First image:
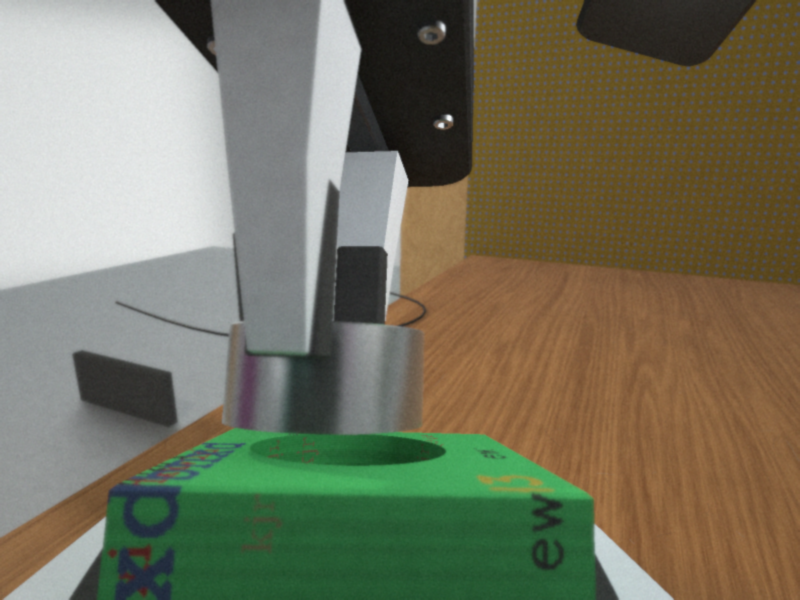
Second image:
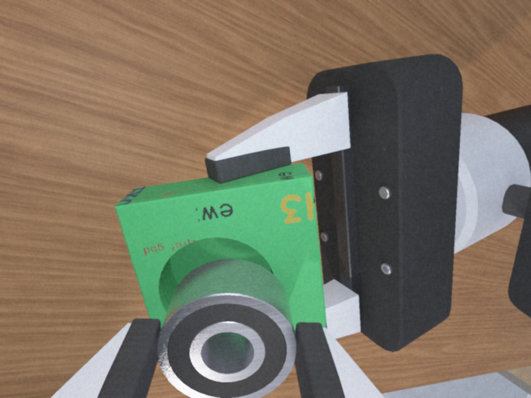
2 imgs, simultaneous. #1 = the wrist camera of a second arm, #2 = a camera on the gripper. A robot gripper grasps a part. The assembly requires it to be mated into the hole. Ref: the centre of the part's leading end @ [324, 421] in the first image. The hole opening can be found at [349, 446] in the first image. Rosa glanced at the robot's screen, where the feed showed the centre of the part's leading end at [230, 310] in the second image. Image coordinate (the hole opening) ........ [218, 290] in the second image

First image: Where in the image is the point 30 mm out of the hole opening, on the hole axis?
[356, 306]
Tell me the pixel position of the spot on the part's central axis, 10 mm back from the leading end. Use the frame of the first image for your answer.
[327, 372]
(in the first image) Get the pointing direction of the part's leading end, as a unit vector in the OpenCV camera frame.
[-0.03, 0.99, -0.14]
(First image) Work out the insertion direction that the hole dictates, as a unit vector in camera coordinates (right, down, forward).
[-0.03, 0.99, -0.13]
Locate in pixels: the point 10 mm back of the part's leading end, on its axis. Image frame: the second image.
[229, 331]
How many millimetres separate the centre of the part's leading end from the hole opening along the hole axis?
5.4 mm
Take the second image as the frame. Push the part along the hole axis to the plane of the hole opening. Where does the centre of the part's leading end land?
[231, 301]
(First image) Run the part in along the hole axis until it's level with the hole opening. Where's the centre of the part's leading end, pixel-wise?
[323, 448]
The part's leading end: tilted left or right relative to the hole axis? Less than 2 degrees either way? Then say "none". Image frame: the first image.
none
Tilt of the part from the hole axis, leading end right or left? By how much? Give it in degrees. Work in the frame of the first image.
0 degrees
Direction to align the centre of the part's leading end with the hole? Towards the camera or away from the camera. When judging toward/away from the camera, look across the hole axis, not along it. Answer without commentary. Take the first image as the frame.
away
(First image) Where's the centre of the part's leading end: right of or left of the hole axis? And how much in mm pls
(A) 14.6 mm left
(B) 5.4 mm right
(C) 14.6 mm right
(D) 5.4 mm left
D
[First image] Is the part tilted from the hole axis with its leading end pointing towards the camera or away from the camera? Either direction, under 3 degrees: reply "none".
none
